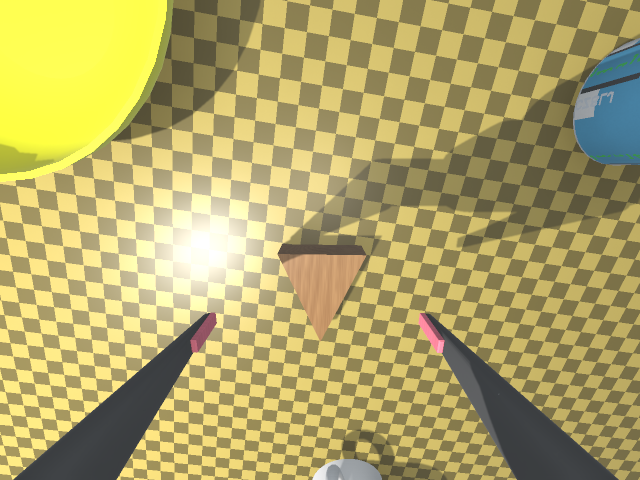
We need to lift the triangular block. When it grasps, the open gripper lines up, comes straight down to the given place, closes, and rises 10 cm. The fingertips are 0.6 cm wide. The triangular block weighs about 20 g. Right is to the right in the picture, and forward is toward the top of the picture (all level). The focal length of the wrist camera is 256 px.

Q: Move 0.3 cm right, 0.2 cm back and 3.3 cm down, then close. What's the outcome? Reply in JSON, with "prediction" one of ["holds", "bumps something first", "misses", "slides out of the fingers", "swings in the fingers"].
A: {"prediction": "misses"}

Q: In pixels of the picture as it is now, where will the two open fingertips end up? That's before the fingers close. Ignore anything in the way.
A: (243, 288) and (403, 289)

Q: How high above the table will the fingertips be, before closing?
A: 2.7 cm
